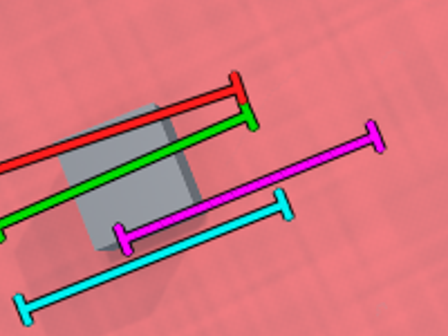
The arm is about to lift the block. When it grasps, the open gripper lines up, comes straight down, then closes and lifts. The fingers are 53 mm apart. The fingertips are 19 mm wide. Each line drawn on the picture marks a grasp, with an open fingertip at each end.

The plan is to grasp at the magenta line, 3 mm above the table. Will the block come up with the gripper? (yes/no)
no
